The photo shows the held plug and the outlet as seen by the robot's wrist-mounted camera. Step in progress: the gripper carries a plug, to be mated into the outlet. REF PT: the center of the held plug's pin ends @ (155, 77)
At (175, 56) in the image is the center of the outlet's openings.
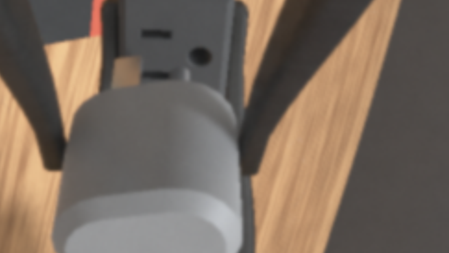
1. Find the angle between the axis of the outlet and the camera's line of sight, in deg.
35.2°

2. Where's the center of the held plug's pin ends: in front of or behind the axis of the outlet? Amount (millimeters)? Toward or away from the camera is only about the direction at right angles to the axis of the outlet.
In front, 0.3 mm

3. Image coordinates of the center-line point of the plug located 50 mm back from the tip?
(146, 229)

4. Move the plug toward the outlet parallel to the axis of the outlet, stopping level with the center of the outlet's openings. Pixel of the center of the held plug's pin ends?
(156, 55)

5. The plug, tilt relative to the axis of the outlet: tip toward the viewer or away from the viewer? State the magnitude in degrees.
Away, 0.9°

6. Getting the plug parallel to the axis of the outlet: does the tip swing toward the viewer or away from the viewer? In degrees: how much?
Toward, 0.9°

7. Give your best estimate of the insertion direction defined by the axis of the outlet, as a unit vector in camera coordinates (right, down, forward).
[0.01, -0.79, 0.62]

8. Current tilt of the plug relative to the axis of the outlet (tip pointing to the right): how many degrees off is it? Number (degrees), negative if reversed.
1.4

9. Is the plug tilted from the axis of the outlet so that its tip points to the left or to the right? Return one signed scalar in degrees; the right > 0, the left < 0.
1.4

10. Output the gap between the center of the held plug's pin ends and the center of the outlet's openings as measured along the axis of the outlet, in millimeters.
9.2 mm

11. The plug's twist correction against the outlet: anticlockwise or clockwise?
The twist correction is clockwise.

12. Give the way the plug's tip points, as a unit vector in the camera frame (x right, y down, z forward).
[0.03, -0.78, 0.63]
